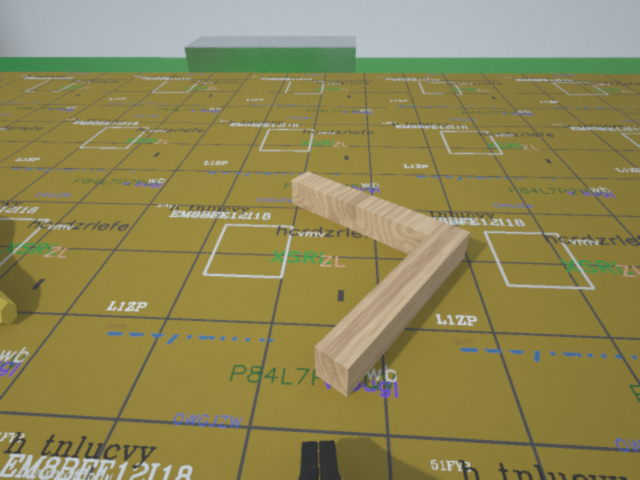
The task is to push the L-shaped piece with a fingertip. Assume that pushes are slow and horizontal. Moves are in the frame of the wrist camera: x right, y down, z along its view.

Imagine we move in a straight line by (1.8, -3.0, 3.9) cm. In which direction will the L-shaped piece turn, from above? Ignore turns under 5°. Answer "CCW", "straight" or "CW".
straight

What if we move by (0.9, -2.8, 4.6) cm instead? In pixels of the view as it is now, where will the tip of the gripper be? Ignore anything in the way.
(340, 332)

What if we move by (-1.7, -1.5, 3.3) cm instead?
(277, 371)
